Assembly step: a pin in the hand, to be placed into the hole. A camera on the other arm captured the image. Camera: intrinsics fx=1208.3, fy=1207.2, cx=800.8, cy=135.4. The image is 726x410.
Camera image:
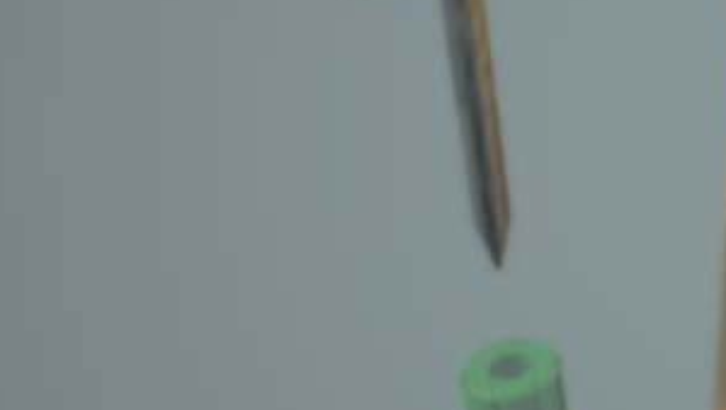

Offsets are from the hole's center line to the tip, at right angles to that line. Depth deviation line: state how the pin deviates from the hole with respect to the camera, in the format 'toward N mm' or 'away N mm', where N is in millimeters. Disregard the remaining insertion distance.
away 1 mm
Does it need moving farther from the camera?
No.
